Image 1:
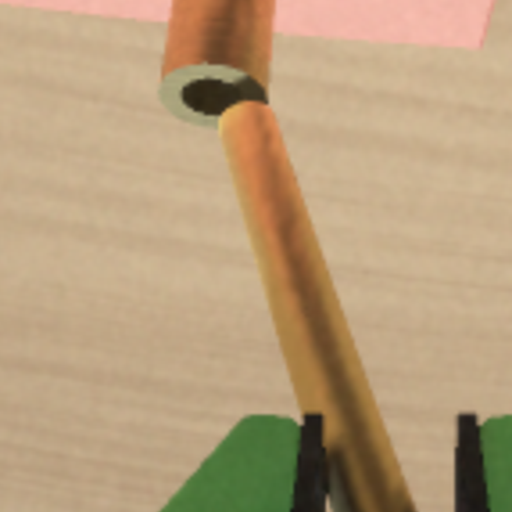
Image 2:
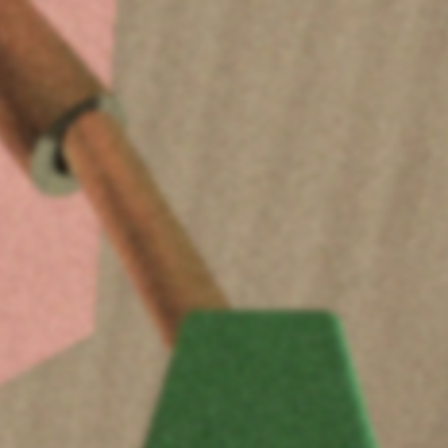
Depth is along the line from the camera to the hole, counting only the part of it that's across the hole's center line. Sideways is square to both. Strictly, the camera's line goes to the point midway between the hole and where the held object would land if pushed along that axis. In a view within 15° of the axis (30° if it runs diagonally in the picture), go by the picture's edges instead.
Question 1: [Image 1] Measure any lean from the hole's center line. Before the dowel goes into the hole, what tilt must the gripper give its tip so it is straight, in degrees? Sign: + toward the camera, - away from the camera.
+16.3°
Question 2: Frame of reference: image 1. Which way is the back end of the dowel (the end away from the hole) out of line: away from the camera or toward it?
Toward it
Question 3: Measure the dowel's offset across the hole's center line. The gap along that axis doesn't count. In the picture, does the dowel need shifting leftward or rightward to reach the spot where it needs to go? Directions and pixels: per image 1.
It needs shifting leftward.
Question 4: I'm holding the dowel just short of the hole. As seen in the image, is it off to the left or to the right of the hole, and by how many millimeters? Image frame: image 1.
To the right, 3 mm
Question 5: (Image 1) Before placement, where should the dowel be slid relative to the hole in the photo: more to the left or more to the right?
It should be slid more to the left.
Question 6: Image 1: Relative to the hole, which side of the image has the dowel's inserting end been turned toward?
Left
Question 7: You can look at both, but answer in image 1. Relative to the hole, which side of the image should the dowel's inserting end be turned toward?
Right
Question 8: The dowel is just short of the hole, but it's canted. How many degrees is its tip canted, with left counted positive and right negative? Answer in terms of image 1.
+14.1°
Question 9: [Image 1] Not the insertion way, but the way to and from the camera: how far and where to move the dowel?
1 mm farther from the camera
